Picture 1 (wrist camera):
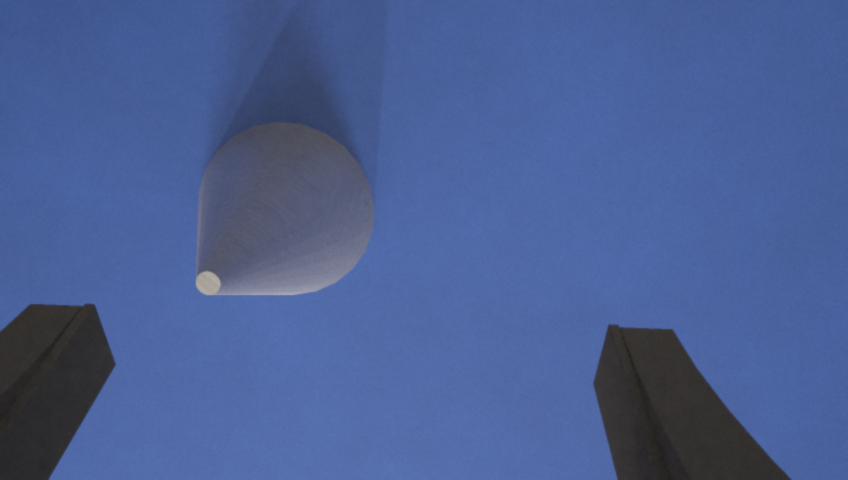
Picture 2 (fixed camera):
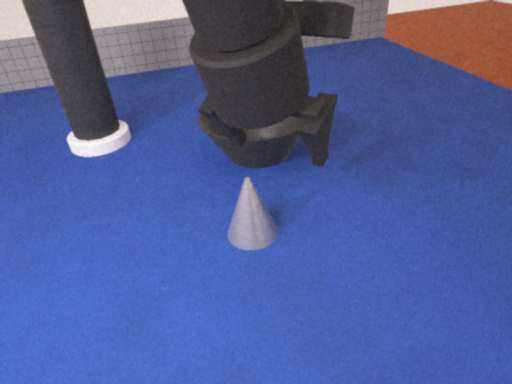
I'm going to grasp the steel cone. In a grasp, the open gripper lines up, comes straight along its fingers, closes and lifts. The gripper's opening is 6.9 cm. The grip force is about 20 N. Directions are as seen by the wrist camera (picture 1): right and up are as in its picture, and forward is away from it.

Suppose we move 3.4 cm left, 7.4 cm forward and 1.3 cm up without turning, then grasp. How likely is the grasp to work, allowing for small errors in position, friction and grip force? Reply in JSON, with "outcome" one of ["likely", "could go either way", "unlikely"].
{"outcome": "could go either way"}
